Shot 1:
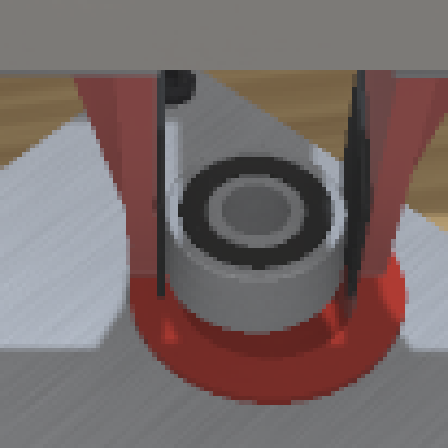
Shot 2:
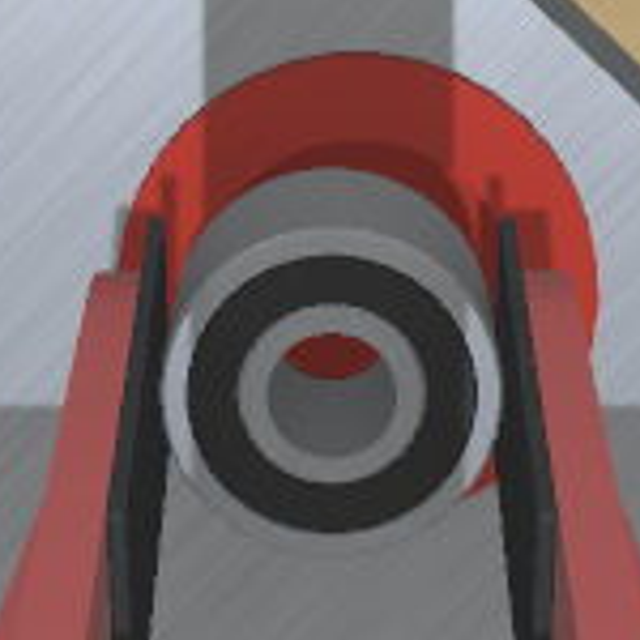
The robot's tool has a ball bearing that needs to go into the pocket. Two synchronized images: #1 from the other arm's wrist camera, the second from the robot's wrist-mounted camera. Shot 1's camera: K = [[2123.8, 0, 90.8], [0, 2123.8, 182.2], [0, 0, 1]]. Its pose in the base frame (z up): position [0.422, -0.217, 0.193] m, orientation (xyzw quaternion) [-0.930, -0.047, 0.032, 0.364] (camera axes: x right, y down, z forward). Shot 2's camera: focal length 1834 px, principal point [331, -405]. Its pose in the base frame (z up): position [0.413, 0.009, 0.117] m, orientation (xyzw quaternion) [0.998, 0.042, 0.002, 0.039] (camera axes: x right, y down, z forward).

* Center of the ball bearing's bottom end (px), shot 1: [253, 263]
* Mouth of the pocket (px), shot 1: [267, 287]
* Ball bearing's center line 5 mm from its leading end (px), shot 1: [254, 235]
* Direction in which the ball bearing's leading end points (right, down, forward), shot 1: [0.03, 0.68, 0.73]
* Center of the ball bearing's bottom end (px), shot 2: [331, 322]
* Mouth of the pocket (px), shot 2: [357, 293]
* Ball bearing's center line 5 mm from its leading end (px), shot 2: [331, 359]
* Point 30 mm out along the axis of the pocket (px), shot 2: [365, 550]
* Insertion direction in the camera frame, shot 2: [0.00, -0.08, 1.00]
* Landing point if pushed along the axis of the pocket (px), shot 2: [331, 292]
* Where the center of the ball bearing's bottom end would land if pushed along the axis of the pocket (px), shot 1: [252, 287]

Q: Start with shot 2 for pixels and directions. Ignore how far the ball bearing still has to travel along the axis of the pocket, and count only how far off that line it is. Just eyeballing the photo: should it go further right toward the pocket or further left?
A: It should go further right.

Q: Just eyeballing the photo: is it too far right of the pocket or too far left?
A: It's too far left.
